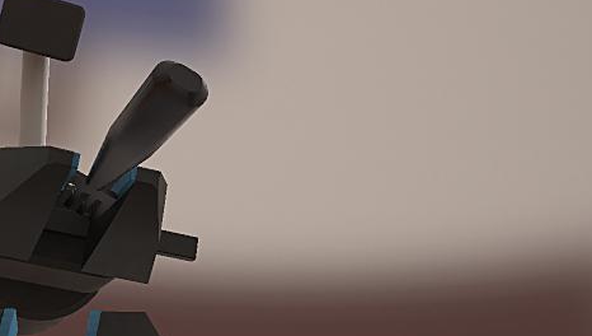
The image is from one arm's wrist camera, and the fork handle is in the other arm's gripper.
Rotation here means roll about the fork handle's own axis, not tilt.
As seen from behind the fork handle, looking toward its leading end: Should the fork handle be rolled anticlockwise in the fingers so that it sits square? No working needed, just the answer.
No
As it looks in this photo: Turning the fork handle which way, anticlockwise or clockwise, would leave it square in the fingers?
Anticlockwise
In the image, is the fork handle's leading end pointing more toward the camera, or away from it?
Toward
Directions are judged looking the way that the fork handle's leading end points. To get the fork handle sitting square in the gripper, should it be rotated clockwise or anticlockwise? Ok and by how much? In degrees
Clockwise, 19°
